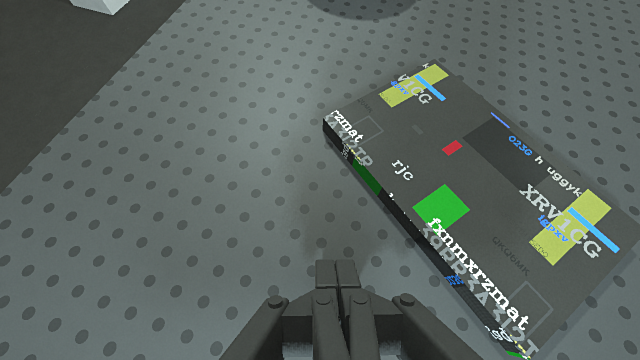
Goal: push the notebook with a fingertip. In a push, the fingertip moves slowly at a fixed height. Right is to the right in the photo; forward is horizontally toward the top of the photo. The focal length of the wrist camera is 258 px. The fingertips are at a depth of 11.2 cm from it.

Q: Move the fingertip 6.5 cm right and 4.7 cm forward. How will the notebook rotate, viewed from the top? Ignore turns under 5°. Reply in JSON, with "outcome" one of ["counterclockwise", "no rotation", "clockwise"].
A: {"outcome": "no rotation"}

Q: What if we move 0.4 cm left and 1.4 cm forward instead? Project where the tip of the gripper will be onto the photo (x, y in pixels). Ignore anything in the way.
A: [325, 245]
